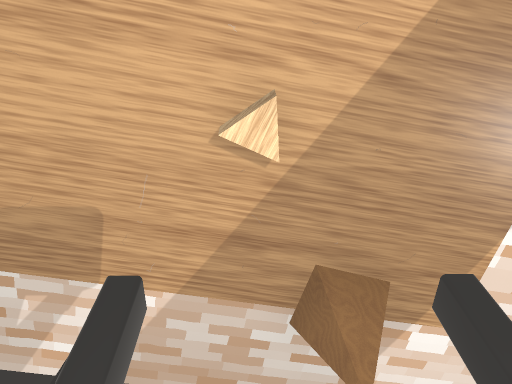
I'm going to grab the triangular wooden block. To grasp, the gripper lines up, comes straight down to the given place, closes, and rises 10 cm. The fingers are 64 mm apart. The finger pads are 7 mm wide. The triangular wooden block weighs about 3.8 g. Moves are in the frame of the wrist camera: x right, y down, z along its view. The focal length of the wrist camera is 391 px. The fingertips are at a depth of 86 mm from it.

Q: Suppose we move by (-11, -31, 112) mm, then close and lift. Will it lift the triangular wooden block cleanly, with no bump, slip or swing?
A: No.

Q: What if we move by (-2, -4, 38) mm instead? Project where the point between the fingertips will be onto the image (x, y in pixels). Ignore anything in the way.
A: (275, 248)

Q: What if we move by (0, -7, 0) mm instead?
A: (291, 258)
